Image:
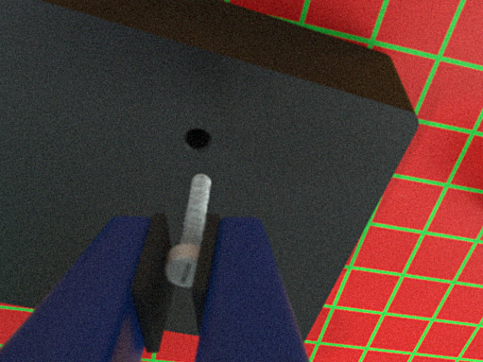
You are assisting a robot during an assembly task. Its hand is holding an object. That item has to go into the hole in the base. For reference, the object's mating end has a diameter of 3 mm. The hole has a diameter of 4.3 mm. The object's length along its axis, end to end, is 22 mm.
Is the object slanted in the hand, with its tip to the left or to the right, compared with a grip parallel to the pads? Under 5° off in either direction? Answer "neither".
neither
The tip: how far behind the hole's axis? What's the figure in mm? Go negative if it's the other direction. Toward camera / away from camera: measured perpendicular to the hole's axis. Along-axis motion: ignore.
-1.8
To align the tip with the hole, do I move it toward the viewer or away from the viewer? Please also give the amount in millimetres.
1.8 mm away
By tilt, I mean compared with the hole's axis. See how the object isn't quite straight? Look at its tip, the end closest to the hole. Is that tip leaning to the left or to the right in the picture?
Right
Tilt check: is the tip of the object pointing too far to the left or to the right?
right
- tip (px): [201, 181]
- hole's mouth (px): [197, 140]
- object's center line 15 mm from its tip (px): [191, 241]
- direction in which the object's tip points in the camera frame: [-0.03, -0.65, 0.76]
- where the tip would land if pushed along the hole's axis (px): [203, 132]
